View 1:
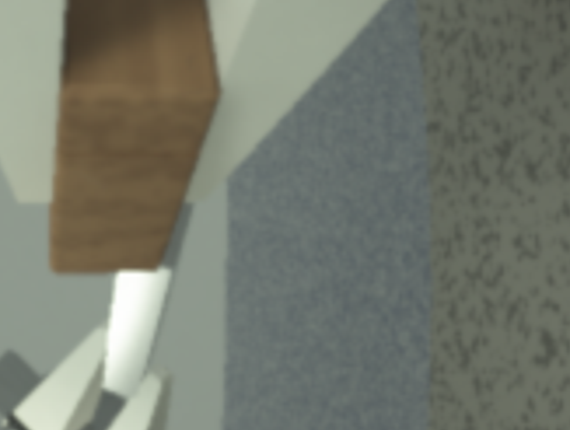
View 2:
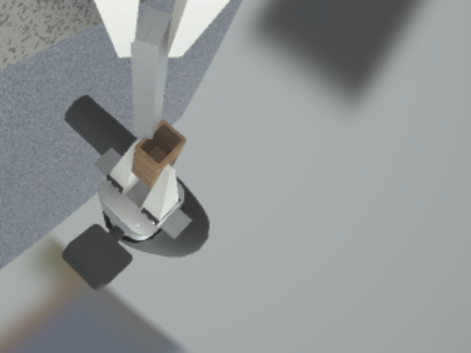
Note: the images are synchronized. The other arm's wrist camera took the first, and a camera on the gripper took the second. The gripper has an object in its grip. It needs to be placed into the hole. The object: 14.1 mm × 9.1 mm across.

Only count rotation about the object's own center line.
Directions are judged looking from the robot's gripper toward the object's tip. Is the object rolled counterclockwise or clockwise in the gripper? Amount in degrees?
clockwise, 24 deg

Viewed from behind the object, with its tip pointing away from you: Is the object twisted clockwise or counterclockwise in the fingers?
clockwise
